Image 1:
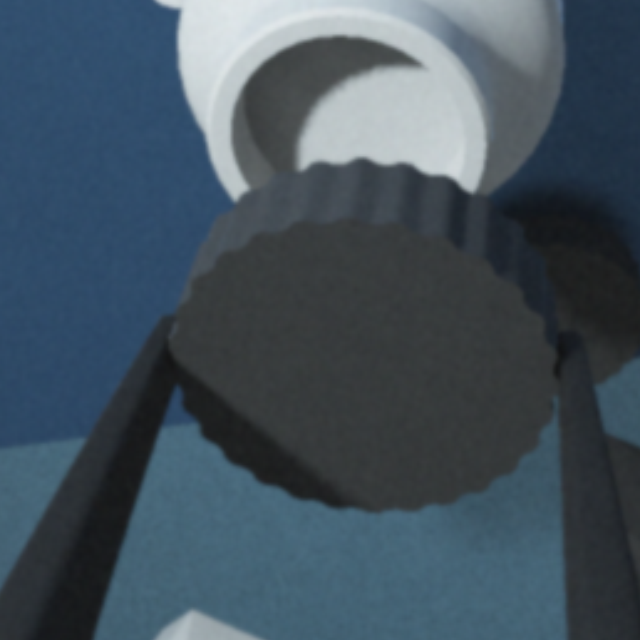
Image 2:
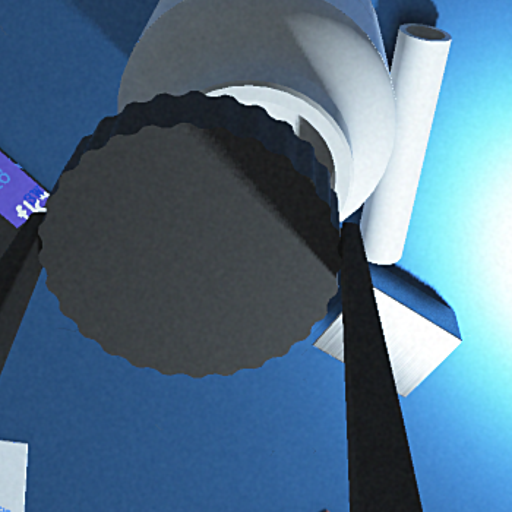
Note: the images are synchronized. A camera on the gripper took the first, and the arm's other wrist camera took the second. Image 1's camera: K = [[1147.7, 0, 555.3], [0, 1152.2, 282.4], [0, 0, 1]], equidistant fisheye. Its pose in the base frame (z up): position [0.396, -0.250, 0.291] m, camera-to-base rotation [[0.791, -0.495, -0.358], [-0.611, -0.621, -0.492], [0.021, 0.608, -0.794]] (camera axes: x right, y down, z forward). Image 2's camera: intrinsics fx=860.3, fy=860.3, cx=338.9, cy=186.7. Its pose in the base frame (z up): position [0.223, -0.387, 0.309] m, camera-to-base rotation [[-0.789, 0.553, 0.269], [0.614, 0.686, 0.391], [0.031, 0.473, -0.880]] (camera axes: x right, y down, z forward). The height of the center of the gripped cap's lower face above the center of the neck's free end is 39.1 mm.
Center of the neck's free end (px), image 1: [346, 143]
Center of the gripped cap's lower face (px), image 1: [371, 317]
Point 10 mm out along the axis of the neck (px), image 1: [339, 171]
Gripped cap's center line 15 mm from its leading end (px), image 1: [362, 378]
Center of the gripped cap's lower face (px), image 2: [200, 221]
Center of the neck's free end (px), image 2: [251, 178]
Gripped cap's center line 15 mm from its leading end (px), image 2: [192, 258]
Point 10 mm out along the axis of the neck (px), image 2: [248, 196]
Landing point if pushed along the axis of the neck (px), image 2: [217, 144]
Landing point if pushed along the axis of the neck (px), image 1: [393, 188]
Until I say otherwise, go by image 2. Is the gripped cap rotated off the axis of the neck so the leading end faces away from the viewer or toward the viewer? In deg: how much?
0 deg
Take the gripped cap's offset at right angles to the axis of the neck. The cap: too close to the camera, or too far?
Too close
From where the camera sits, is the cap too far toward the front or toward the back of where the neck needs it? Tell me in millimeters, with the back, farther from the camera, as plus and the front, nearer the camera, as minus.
-8 mm
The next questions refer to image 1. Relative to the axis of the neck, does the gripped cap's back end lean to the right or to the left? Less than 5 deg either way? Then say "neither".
neither
